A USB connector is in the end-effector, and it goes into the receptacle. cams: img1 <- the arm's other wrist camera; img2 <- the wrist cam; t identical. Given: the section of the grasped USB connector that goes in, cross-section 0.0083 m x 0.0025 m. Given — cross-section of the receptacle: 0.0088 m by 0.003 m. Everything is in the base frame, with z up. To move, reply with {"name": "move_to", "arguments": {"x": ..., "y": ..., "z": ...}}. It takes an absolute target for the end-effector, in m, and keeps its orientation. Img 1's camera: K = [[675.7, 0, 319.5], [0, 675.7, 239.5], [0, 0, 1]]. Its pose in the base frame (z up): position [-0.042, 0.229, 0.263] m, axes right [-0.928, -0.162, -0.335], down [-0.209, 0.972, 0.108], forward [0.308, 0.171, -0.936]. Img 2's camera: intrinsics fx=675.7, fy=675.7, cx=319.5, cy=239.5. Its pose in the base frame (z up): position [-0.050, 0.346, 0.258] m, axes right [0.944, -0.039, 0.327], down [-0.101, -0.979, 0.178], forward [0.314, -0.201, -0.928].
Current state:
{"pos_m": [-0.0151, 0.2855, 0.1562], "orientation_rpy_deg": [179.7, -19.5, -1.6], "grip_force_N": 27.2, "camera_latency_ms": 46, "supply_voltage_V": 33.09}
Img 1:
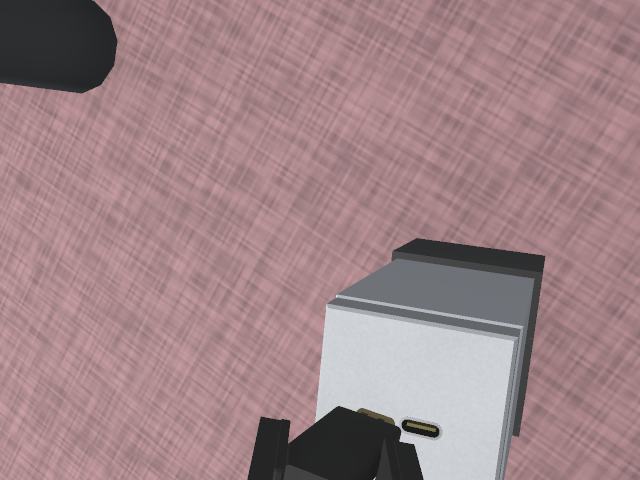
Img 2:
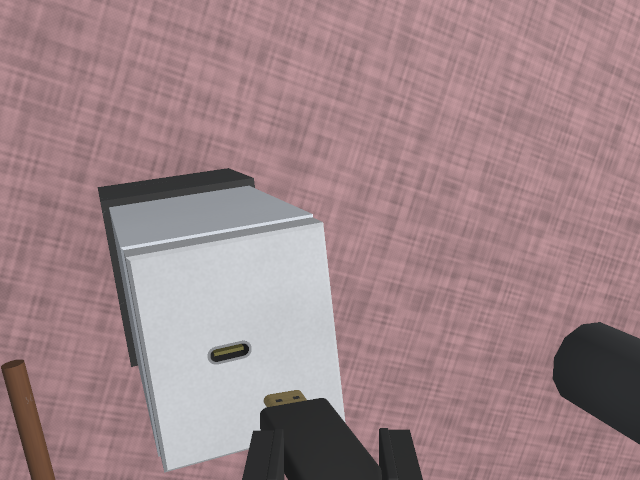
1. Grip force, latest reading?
27.2 N
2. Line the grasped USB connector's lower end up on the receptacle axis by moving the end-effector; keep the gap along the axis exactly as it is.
{"name": "move_to", "arguments": {"x": -0.0227, "y": 0.2912, "z": 0.1562}}
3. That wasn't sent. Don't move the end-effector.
{"name": "move_to", "arguments": {"x": -0.0151, "y": 0.2855, "z": 0.1562}}
